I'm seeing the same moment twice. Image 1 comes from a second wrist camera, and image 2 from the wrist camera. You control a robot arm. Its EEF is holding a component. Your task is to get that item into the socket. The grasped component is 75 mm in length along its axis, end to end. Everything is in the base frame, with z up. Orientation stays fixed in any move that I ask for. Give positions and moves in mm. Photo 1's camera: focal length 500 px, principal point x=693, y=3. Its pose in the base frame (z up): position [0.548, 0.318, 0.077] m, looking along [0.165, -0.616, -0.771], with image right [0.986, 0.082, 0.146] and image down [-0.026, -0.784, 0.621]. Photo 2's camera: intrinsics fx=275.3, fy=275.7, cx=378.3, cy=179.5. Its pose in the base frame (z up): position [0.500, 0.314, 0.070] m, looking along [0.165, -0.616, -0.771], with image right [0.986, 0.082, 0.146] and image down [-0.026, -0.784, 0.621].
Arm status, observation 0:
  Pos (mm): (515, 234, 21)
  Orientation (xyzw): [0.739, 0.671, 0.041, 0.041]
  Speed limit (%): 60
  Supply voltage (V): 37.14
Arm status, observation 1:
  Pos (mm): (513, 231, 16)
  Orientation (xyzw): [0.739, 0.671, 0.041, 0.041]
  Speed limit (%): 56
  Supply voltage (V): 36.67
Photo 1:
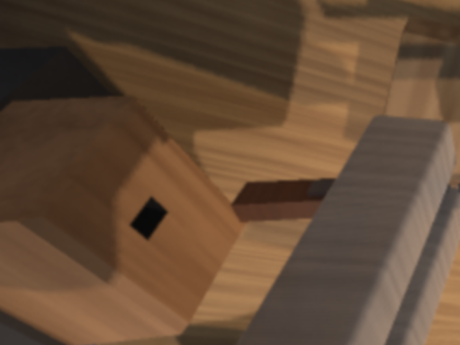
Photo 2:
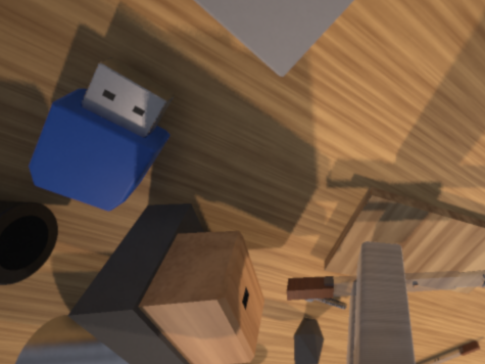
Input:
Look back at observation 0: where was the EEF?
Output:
(515, 234, 21)
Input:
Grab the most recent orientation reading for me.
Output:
[0.739, 0.671, 0.041, 0.041]
